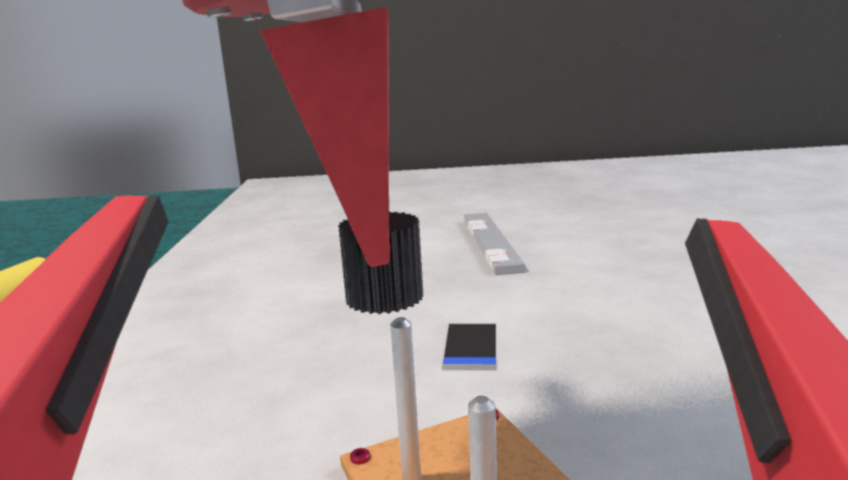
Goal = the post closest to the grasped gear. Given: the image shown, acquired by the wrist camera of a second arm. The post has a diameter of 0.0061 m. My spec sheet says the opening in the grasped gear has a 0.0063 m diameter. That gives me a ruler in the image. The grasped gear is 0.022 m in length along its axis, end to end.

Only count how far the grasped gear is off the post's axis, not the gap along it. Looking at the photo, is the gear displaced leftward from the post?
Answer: Yes
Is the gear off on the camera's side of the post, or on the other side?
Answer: the camera's side
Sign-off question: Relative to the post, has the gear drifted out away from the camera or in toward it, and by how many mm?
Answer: In toward the camera, 4.7 mm
